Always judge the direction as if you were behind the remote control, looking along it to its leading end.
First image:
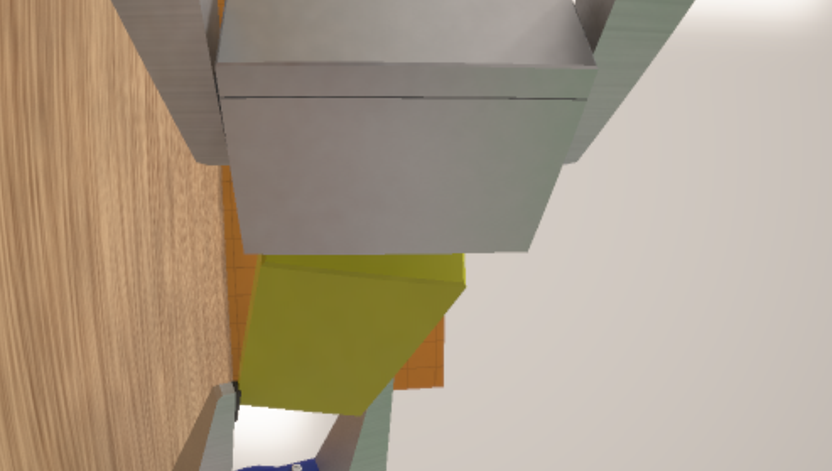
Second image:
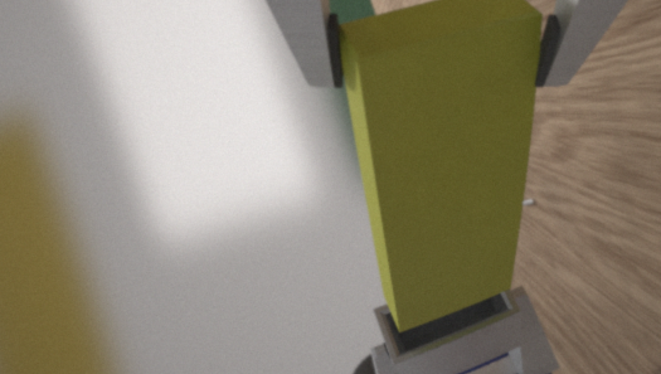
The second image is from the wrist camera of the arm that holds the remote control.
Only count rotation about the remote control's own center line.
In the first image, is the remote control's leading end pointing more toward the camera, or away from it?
Toward
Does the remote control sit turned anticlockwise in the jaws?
Yes
